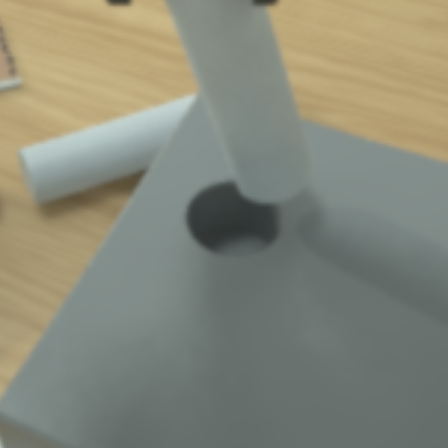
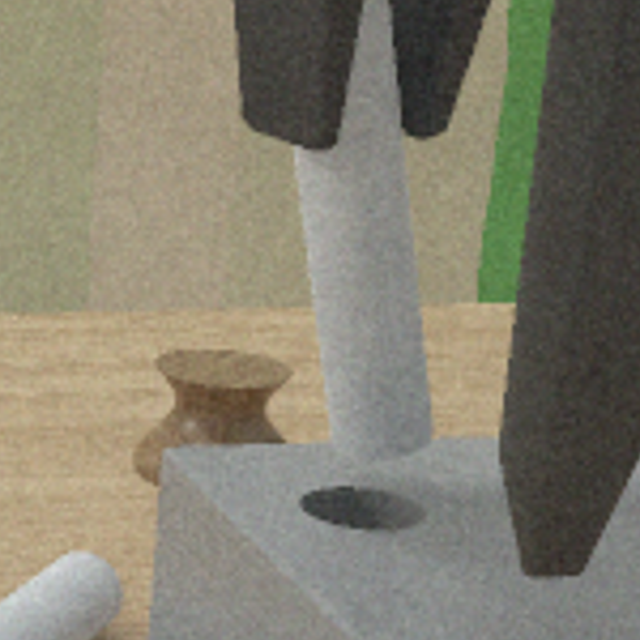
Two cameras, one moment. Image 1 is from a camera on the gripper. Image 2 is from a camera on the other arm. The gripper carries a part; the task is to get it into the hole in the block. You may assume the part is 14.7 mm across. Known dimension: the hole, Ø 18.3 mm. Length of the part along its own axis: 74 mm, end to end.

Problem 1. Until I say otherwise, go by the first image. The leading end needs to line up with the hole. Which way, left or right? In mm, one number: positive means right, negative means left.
-6.6
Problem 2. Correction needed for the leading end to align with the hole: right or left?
Left
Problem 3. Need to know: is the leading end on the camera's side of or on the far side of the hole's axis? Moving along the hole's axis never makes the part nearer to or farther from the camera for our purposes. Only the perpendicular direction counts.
Far side
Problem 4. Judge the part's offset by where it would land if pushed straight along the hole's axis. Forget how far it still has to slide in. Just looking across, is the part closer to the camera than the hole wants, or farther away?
farther away
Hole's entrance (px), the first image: (234, 217)
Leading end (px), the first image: (274, 171)
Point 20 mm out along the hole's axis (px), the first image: (240, 145)
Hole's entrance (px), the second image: (363, 508)
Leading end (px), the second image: (382, 435)
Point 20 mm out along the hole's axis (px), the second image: (377, 373)
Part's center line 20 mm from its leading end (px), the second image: (367, 311)
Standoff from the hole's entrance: 8.7 mm
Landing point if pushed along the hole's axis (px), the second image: (376, 491)
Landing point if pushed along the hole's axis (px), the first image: (271, 201)
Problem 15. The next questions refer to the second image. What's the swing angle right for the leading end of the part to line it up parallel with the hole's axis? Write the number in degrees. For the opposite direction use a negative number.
-11.2
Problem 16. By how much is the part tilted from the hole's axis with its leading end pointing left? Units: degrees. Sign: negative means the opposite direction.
-11.2
